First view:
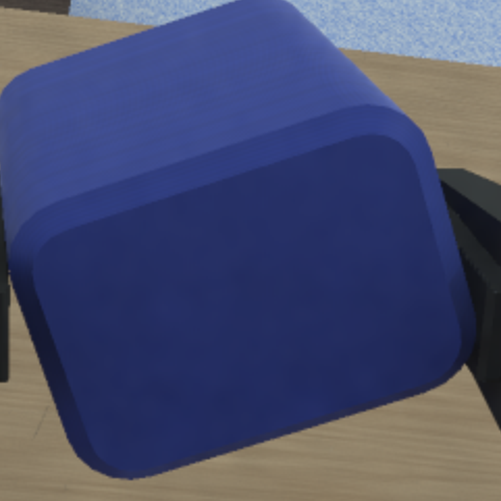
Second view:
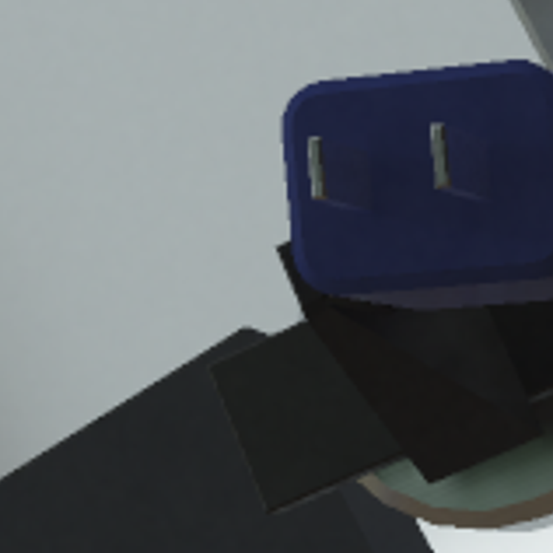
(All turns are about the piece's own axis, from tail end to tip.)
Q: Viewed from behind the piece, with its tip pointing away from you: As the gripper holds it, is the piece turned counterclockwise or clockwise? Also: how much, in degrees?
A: counterclockwise, 19°
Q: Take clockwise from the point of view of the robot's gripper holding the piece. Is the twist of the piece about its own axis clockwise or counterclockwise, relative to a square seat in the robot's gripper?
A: counterclockwise
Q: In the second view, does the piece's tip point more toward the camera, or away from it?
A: toward
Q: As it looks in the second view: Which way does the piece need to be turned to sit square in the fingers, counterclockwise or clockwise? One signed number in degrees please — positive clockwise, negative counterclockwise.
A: -19
